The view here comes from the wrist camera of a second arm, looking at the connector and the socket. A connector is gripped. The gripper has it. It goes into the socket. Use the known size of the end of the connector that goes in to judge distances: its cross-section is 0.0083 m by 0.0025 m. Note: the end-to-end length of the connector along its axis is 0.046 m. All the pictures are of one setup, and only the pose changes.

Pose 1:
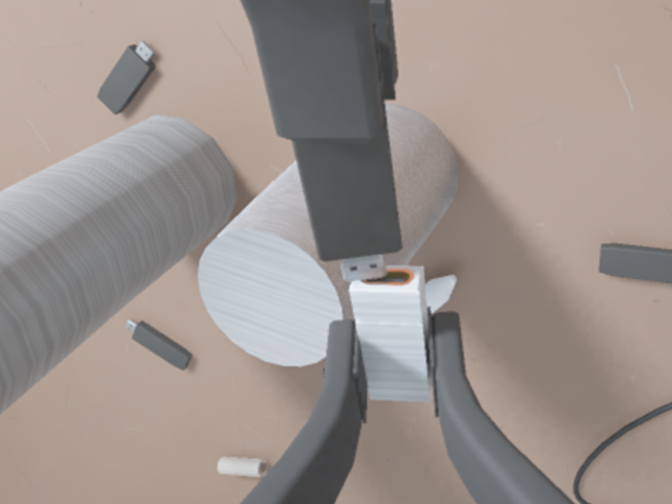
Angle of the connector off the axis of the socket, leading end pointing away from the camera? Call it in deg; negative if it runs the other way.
0
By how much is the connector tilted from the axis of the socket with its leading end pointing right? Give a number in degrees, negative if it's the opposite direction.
0
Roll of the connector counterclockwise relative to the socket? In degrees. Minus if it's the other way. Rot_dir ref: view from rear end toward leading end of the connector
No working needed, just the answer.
+13
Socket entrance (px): [386, 276]
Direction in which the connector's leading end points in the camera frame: [0.05, 0.78, 0.63]

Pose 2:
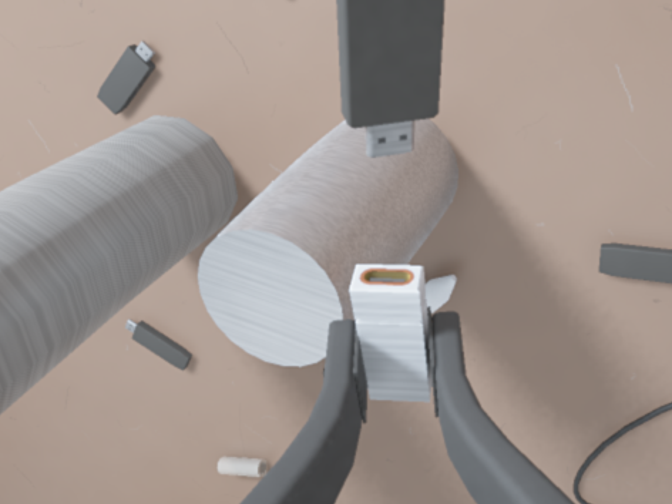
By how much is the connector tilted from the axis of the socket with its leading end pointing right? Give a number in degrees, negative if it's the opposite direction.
-6
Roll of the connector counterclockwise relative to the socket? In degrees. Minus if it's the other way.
+25
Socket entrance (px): [386, 276]
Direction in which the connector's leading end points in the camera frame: [-0.06, 0.78, 0.62]

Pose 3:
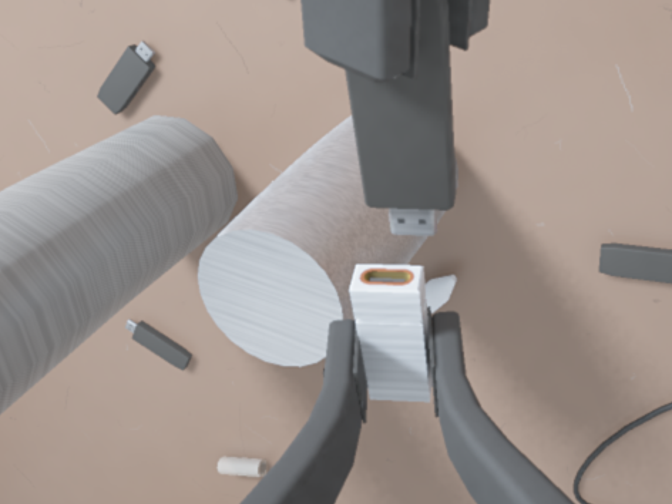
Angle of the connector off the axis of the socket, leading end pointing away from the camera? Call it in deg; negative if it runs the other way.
0
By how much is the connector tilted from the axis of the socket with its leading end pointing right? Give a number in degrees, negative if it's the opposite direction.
0
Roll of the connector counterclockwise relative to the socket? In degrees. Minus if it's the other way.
-1
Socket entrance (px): [386, 276]
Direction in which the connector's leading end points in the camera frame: [0.05, 0.78, 0.63]

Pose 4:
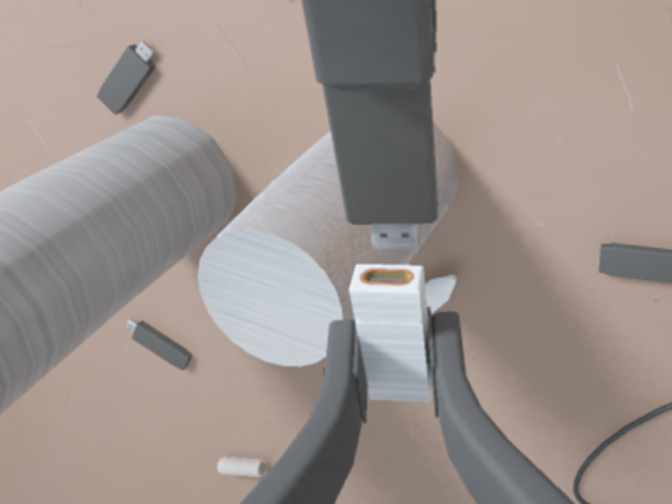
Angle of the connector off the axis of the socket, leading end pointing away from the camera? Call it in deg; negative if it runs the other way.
+2
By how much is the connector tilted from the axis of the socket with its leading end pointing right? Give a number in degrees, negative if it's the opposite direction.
0
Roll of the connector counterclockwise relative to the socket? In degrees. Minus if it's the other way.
+4
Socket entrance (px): [386, 276]
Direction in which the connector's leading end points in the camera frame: [0.04, 0.76, 0.65]

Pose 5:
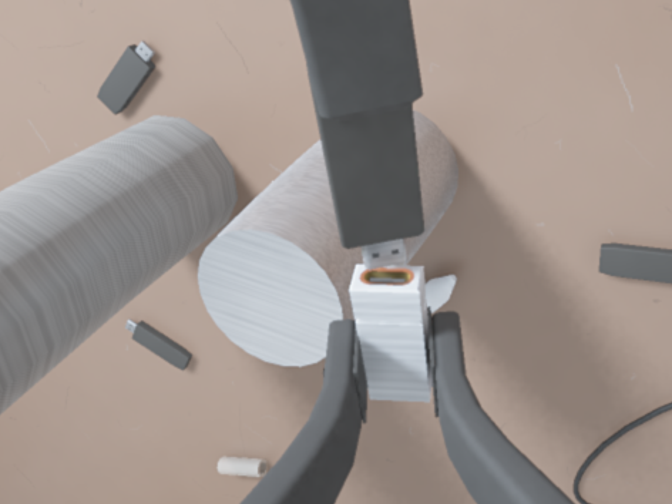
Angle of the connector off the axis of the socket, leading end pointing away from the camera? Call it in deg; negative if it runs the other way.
-2
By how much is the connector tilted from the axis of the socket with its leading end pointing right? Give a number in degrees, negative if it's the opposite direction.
0
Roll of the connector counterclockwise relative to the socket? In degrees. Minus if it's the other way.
+18
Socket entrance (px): [386, 276]
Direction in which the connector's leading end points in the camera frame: [0.06, 0.80, 0.60]

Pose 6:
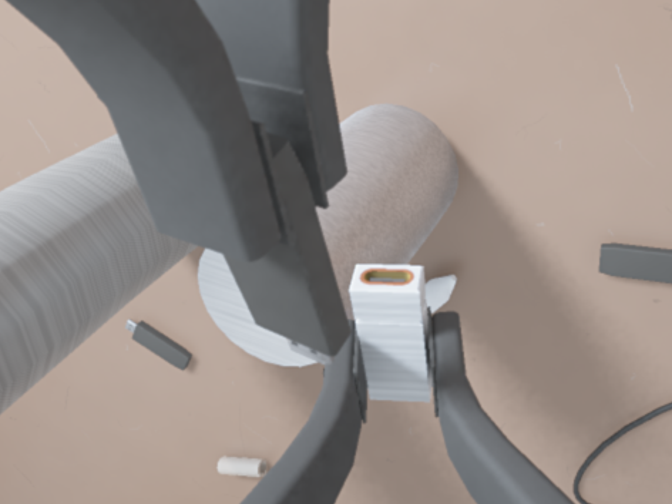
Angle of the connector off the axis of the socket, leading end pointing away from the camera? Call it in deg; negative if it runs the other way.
+9
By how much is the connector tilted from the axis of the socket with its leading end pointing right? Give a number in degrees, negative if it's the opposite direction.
+3
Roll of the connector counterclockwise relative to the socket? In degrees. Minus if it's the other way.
-21
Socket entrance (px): [386, 276]
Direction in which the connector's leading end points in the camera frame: [0.05, 0.67, 0.74]

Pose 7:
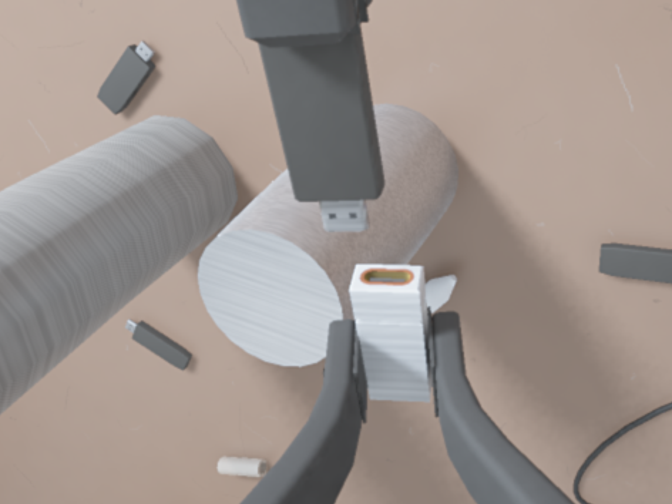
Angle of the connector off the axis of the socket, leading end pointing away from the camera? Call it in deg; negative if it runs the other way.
-8
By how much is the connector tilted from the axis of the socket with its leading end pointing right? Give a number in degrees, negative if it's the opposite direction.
+1
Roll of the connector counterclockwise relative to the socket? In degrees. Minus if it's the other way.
0
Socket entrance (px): [386, 276]
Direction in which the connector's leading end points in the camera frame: [0.09, 0.85, 0.51]

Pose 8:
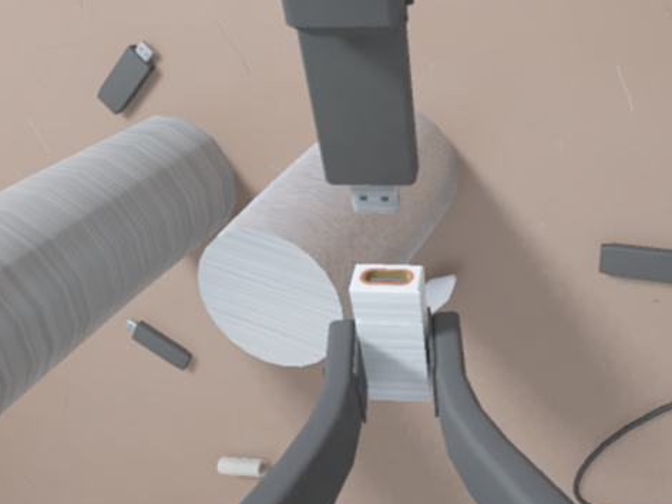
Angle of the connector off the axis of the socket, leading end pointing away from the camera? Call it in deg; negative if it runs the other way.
0
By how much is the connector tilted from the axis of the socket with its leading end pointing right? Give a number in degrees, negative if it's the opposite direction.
0
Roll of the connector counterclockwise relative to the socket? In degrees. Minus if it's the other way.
0
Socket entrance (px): [386, 276]
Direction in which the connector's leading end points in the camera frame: [0.05, 0.78, 0.63]
